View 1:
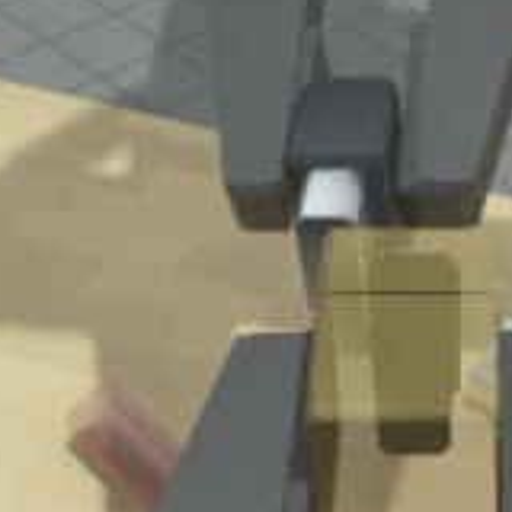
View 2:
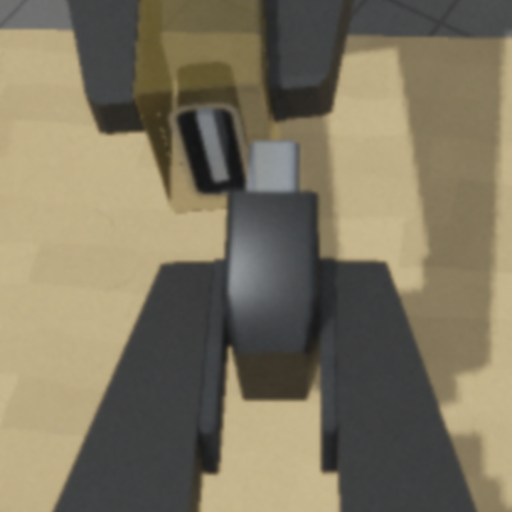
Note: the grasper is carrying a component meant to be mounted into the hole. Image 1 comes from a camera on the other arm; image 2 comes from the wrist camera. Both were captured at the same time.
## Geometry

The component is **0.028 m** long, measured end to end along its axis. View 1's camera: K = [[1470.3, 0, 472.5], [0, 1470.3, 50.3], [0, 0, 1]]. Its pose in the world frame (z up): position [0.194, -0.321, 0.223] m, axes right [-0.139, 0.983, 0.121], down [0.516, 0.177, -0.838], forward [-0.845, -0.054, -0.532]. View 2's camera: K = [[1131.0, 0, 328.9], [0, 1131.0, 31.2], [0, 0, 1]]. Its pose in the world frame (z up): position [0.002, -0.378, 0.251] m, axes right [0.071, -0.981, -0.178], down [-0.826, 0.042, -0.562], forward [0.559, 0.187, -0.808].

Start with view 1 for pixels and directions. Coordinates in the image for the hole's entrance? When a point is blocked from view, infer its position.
(415, 330)
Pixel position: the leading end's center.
(333, 289)
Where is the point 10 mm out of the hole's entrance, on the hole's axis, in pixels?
(417, 262)
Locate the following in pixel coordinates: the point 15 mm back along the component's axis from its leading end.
(351, 202)
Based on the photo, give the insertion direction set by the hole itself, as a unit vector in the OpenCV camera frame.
[0.00, 0.61, -0.79]
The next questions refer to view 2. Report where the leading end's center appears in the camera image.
(277, 178)
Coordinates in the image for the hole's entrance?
(213, 153)
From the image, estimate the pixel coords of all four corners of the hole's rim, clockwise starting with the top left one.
(173, 111), (230, 106), (249, 191), (197, 195)
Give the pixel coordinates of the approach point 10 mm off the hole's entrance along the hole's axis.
(212, 213)
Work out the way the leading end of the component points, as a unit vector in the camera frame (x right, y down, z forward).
[-0.01, -0.80, 0.59]
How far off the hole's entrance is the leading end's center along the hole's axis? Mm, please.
5.5 mm
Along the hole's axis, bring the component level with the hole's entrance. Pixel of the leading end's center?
(275, 145)
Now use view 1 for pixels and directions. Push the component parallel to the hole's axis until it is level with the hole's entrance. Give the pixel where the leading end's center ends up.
(330, 327)
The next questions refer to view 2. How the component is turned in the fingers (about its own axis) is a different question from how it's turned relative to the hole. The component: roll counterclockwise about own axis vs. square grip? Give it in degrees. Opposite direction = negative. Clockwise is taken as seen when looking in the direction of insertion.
0.0
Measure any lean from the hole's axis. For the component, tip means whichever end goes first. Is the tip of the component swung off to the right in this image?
Yes.
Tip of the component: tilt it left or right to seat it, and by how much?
Left by 2.8°
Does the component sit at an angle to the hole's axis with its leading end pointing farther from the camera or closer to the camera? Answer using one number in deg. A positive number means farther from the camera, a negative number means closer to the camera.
-4.1
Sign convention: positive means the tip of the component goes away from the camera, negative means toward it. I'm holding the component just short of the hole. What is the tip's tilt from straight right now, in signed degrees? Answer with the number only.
-4.1
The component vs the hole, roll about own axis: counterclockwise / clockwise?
Clockwise
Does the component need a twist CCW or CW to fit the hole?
It needs a 3.6° twist CCW.
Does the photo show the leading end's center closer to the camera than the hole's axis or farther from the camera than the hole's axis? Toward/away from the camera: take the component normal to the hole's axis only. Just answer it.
Closer
